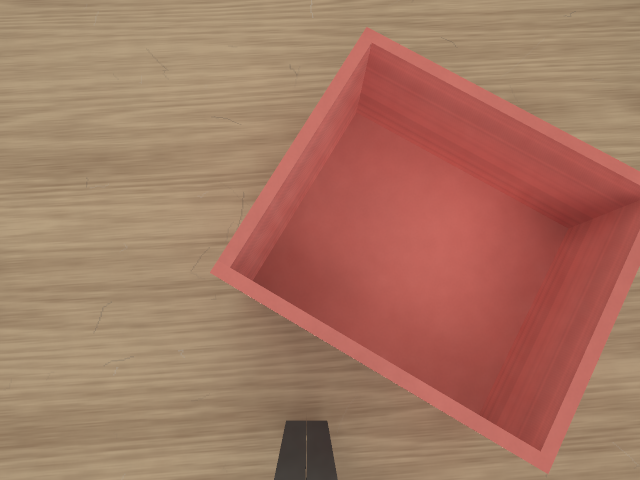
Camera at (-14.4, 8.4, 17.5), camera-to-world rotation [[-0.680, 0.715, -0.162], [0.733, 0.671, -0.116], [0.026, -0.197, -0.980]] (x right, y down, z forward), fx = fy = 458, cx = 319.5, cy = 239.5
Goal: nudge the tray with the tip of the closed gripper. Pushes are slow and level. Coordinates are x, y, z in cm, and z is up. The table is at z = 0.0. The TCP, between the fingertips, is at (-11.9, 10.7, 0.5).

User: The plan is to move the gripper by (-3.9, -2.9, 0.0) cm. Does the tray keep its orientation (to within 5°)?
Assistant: No.

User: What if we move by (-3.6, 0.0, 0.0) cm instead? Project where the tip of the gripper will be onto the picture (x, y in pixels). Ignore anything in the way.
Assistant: (374, 355)

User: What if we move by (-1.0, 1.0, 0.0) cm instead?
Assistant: (347, 430)

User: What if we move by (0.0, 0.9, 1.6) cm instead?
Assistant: (326, 463)
